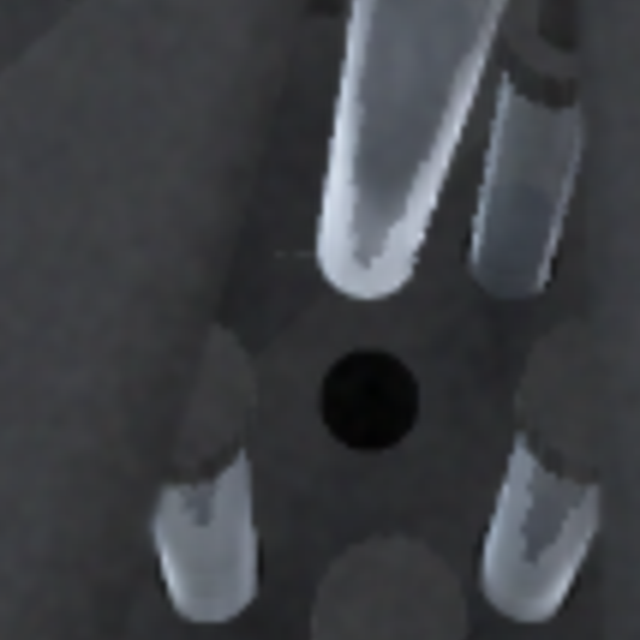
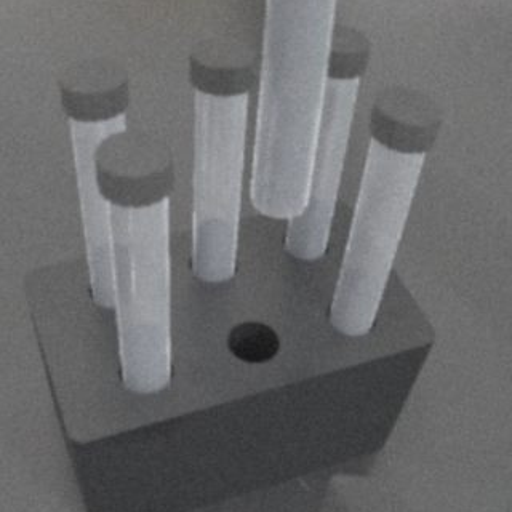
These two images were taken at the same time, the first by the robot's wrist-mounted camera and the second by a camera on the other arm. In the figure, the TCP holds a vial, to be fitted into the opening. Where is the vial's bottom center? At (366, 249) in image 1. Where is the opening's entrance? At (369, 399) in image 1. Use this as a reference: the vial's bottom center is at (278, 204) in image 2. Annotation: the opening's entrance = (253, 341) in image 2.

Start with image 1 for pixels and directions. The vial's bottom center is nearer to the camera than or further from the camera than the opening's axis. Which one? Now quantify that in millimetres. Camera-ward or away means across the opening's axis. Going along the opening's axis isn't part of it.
further, 0.9 mm
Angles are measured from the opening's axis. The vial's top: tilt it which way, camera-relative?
Away from the camera.
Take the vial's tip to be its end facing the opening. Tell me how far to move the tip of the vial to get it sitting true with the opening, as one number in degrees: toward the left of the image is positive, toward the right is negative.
-2.8°
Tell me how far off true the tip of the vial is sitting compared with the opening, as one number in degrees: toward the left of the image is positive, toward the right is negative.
2.8°
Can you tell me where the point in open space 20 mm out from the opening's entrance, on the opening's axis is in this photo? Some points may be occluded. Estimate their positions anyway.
(375, 329)
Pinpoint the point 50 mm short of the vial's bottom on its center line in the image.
(419, 36)
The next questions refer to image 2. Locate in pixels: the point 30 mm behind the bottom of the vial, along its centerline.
(299, 19)
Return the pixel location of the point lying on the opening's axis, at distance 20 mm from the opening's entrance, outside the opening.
(263, 270)
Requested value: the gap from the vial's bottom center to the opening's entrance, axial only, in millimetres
36.4 mm
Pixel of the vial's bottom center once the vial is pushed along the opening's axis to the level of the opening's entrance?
(257, 347)
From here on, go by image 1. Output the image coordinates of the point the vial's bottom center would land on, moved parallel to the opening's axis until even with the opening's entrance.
(357, 389)
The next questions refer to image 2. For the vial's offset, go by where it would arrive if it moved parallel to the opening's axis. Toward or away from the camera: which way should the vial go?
Away from the camera
